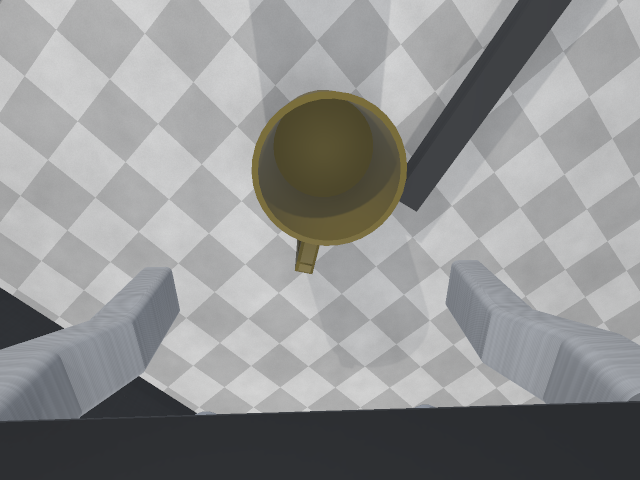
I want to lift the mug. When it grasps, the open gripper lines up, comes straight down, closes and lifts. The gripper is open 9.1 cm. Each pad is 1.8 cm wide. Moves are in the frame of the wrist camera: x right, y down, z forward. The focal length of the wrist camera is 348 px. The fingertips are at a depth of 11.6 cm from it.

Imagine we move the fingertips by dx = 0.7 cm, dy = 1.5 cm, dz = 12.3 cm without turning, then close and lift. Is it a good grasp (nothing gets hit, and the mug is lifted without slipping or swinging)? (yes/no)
no

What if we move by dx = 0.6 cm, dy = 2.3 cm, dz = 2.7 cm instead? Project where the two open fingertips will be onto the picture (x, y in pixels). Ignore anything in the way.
(218, 337) and (439, 331)

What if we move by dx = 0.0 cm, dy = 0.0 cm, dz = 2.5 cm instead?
(201, 282) and (425, 277)

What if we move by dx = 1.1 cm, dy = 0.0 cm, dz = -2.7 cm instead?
(173, 306) and (528, 297)

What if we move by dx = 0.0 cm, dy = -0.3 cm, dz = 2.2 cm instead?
(200, 276) and (428, 271)

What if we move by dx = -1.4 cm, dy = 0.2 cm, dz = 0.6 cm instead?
(143, 293) and (402, 287)

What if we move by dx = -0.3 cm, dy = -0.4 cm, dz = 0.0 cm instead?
(166, 278) and (439, 272)

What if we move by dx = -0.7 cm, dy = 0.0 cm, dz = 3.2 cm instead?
(189, 279) and (403, 275)

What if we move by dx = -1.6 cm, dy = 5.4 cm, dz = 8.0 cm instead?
(207, 366) and (368, 362)
